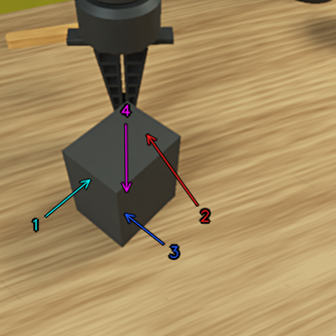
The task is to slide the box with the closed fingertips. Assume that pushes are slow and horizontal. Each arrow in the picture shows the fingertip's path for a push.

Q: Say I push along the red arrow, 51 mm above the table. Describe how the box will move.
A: It slides, and turns counterclockwise by about 50° (seen from above).
